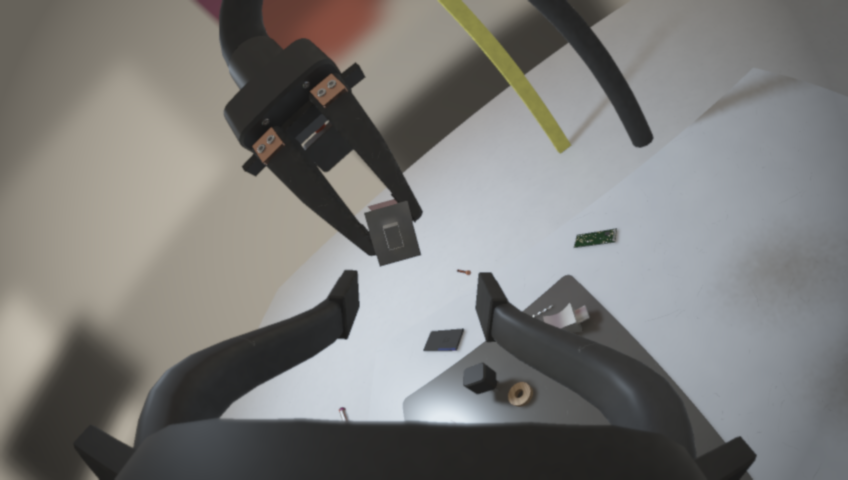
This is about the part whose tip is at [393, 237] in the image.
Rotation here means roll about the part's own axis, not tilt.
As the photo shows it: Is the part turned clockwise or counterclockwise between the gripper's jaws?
clockwise

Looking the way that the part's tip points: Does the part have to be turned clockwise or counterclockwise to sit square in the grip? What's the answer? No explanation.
clockwise

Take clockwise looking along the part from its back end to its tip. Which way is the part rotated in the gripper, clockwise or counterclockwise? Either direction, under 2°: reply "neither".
counterclockwise
